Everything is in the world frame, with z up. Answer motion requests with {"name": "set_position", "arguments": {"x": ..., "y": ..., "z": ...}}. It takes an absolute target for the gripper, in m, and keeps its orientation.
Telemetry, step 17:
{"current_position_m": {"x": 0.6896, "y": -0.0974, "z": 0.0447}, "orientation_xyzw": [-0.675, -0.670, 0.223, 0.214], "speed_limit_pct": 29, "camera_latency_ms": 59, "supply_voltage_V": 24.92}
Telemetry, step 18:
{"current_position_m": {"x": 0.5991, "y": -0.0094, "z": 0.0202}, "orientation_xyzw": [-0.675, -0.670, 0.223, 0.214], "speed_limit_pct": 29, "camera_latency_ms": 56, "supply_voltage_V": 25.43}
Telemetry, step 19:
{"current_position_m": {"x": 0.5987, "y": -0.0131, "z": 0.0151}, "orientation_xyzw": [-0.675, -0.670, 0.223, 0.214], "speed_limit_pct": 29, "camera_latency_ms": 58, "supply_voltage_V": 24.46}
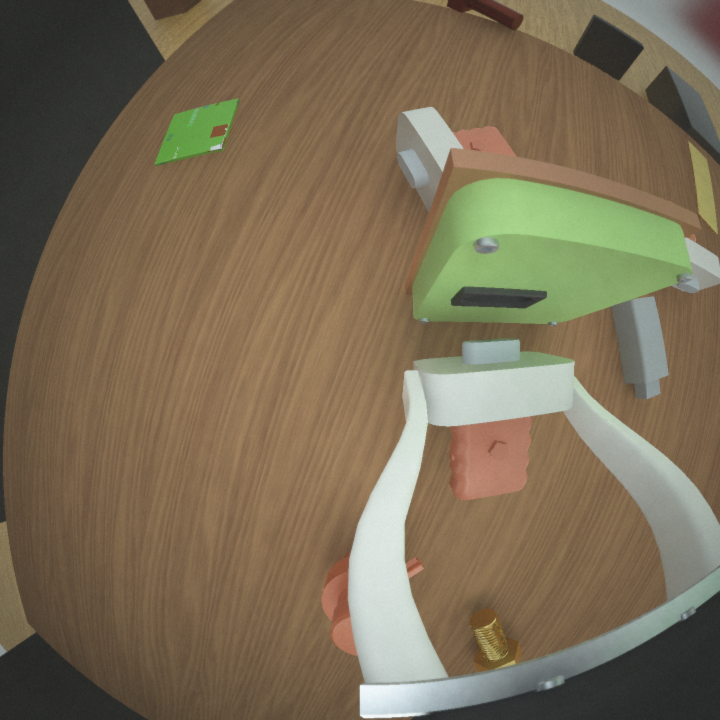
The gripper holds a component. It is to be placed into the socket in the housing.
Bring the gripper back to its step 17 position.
{"name": "set_position", "arguments": {"x": 0.6896, "y": -0.0974, "z": 0.0447}}

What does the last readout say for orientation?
[-0.675, -0.670, 0.223, 0.214]
